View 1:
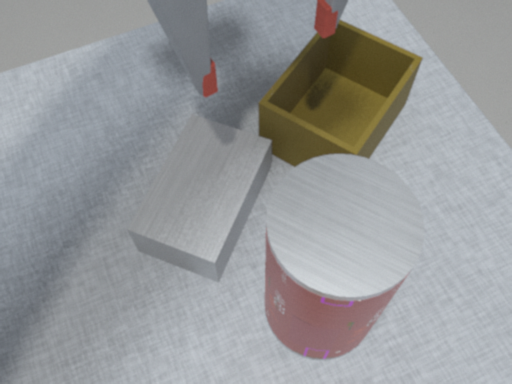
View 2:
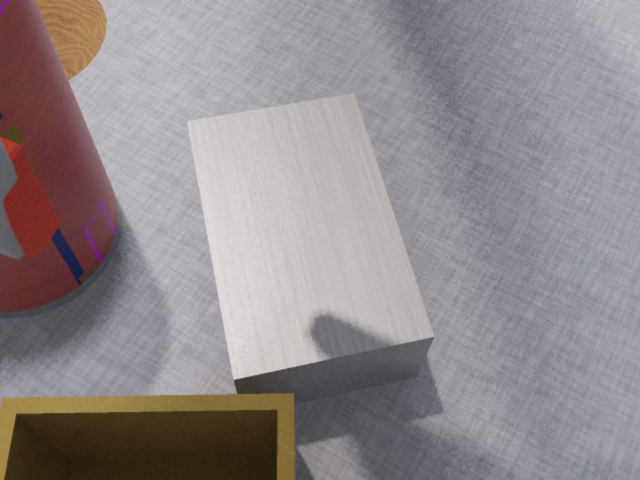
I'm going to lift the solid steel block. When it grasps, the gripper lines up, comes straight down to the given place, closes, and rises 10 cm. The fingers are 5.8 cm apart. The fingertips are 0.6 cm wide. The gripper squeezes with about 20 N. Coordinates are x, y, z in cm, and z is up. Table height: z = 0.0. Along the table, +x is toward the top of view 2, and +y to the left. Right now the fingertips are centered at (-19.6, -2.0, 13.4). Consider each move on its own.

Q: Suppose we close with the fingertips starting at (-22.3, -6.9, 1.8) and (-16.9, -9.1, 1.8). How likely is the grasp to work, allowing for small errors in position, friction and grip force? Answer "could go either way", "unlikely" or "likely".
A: unlikely

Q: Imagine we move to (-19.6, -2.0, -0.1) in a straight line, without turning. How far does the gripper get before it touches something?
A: About 8.2 cm

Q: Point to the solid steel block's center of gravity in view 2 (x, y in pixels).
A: (300, 247)

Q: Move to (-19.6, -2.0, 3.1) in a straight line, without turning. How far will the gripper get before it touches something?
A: About 8.3 cm
